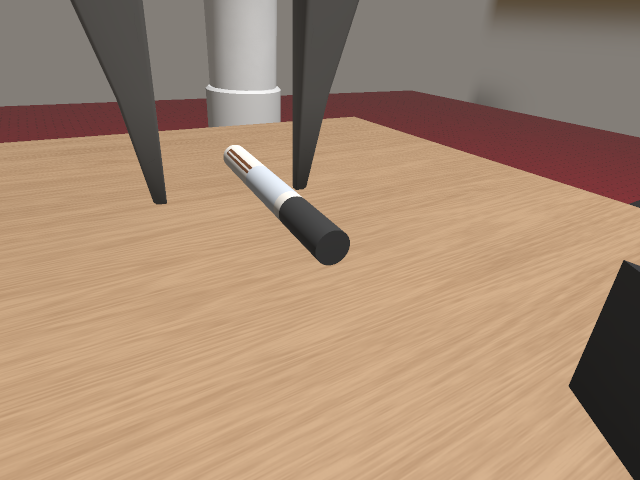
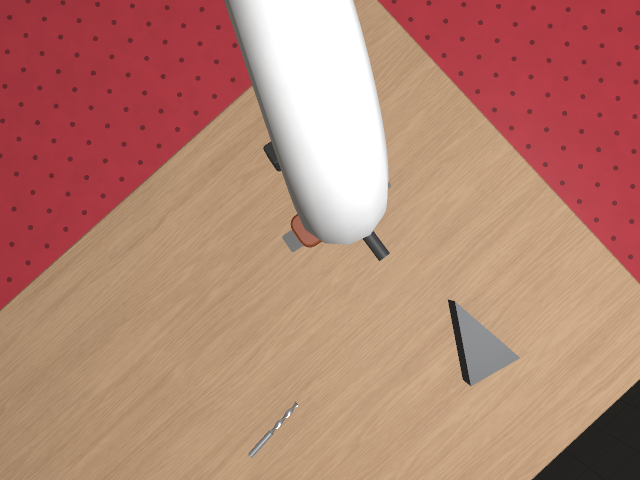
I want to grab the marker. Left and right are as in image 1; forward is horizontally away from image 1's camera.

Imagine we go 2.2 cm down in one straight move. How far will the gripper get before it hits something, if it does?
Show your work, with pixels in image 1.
Path of the gripper's tip: (234, 194) to (235, 232)
Height above the table: 0.7 cm to -1.5 cm
After 0.7 cm, a finger hits the table at (292, 199).
Answer: About 0.7 cm
